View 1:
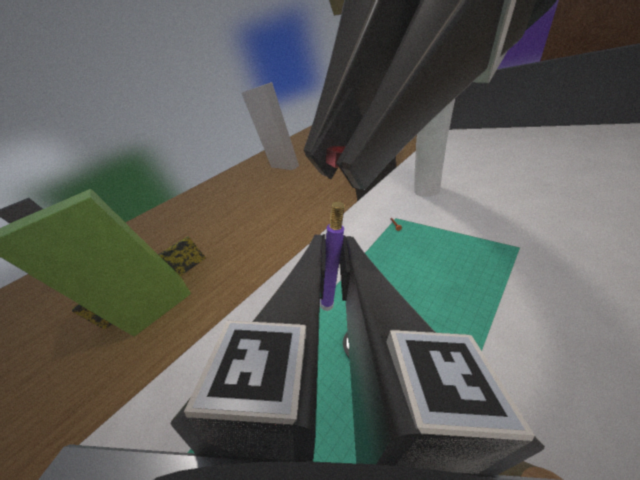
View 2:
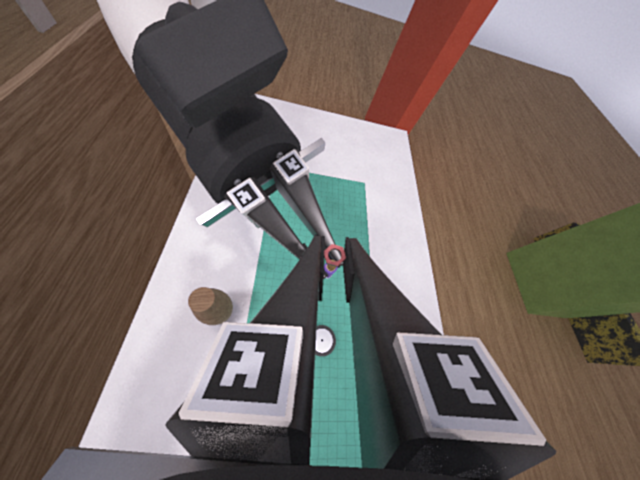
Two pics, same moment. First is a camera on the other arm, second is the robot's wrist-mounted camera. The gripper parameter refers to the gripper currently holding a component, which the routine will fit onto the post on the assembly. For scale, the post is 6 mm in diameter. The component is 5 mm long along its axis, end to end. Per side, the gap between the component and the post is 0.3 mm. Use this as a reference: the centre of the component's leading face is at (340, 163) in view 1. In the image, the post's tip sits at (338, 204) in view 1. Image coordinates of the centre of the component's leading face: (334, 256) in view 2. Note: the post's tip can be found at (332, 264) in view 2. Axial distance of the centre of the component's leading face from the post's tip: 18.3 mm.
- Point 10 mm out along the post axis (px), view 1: (340, 182)
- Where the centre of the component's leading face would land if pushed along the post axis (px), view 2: (331, 261)
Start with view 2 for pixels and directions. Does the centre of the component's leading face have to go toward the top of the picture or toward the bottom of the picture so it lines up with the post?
Down
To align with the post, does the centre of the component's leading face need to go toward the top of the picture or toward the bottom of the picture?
Down
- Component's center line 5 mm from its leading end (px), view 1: (341, 149)
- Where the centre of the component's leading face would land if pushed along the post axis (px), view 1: (335, 206)
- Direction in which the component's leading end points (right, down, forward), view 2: [0.01, 0.23, 0.97]
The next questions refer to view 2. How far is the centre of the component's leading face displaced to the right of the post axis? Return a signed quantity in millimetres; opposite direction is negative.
-0.1
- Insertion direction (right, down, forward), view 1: [-0.04, 0.79, 0.61]
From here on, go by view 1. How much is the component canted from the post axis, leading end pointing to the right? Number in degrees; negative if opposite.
0
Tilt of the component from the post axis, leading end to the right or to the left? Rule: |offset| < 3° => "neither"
neither
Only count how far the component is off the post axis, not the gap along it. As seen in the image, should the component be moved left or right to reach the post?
Right
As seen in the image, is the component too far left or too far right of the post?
Too far left
